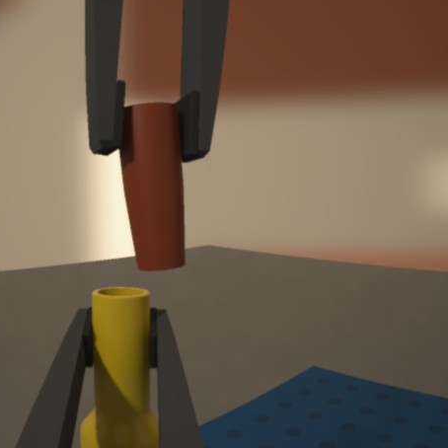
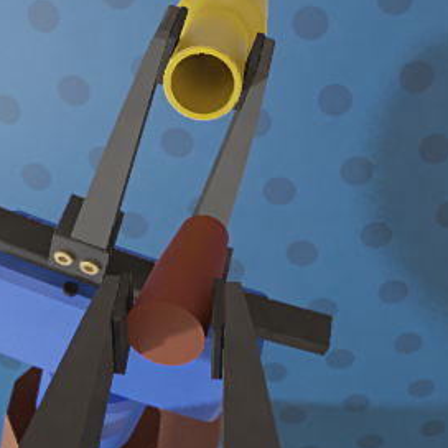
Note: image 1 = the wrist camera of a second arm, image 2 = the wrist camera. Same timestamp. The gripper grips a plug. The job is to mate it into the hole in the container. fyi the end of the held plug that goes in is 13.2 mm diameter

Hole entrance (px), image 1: (121, 291)
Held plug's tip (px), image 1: (161, 266)
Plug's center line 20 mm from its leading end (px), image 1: (152, 176)
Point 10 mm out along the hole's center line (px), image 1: (121, 257)
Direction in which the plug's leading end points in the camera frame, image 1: [0.10, 0.99, -0.08]
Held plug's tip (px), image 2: (204, 236)
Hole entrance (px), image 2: (202, 84)
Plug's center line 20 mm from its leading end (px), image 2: (183, 288)
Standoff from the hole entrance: 10.8 mm
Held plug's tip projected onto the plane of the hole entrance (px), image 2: (208, 212)
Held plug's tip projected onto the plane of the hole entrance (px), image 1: (161, 314)
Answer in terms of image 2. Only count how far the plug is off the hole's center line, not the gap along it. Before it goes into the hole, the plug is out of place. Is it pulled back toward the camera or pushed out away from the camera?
Pushed out
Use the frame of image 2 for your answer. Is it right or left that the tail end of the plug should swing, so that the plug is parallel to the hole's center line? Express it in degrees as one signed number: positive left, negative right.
-6
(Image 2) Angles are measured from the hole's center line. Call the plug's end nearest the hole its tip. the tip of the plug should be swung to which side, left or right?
left
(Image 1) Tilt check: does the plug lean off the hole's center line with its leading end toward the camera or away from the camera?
Away
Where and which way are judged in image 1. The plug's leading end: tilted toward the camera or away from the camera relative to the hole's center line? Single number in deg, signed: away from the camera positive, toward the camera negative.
+2
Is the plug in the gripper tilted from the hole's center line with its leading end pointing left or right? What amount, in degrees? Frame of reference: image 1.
6 degrees right
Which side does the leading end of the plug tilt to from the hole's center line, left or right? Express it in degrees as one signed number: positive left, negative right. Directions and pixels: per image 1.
-6
